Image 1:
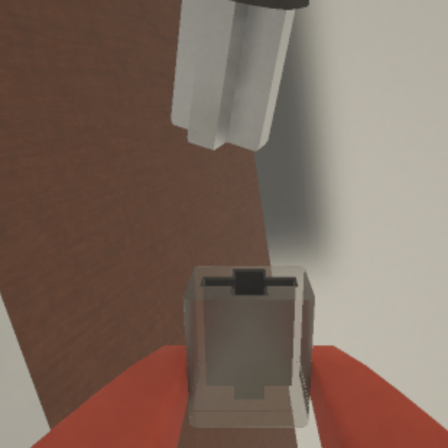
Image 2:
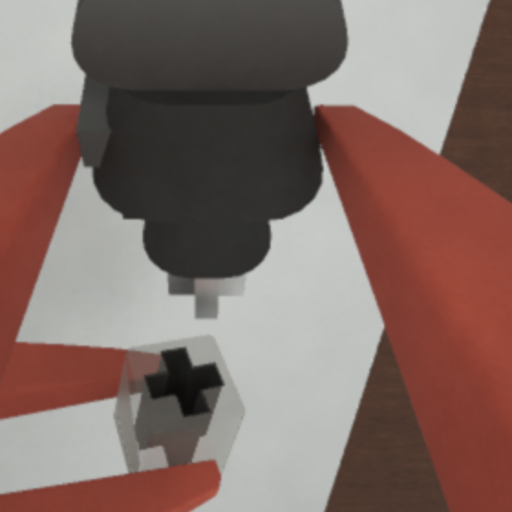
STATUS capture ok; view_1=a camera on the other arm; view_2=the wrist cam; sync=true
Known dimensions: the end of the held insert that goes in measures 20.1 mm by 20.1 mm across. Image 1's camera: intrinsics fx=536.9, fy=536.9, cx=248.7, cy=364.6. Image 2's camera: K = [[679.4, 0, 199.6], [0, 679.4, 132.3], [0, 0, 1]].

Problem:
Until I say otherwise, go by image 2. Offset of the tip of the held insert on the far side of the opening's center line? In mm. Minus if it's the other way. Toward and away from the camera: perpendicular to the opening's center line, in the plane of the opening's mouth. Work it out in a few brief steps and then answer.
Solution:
Image 2: tip at (206, 286), opening at (184, 380)
Image 1: tip at (219, 134), opening at (249, 281)
Let g be the gap along the axis, d the offset away from image 2's camera, and s the offset to the right in image 2
s ≈ -1.3 mm
In image 2 it looks 24.6 mm out along the axis: 0.61 g + 0.79 d = 24.6
In image 1 it looks 31.0 mm out along the axis: 0.96 g + 0.15 d + 0.23 s = 31.0
Solving: g = 31.5 mm, d = 6.8 mm
Answer: 6.8

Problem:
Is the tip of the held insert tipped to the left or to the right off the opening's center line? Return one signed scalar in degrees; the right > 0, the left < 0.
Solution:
7

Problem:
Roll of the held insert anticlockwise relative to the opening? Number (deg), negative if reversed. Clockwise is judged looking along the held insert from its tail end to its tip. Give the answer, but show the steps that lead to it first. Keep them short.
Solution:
Across its tip, its midline runs from (171, 286) to (241, 286)
Matched to the opening, that would run from (172, 296) to (239, 276)
So it's rolled about 18° clockwise
Answer: -18

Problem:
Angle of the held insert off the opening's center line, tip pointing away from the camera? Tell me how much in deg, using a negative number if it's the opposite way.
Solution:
18

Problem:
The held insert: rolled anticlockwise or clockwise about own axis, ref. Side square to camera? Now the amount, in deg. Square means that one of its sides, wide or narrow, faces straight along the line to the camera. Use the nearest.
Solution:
Anticlockwise, 1 deg

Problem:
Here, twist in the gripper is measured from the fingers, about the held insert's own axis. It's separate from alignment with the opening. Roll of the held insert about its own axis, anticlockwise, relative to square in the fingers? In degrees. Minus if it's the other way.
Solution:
0

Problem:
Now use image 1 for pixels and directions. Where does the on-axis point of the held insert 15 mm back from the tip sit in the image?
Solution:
(230, 56)

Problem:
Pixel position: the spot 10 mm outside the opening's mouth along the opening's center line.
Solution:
(249, 238)

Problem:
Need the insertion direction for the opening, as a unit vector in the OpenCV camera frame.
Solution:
[0.00, 0.91, 0.42]

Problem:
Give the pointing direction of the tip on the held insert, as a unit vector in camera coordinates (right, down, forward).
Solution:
[-0.19, 0.75, 0.64]

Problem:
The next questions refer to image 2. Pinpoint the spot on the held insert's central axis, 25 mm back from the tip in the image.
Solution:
(206, 236)

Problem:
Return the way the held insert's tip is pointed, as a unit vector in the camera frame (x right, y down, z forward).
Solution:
[0.00, 0.66, 0.76]

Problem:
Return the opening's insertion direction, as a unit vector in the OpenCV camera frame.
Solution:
[-0.19, 0.82, 0.54]

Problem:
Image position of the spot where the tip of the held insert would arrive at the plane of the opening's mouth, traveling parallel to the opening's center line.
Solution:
(185, 360)

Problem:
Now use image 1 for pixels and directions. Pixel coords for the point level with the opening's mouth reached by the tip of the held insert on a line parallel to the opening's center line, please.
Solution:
(222, 278)
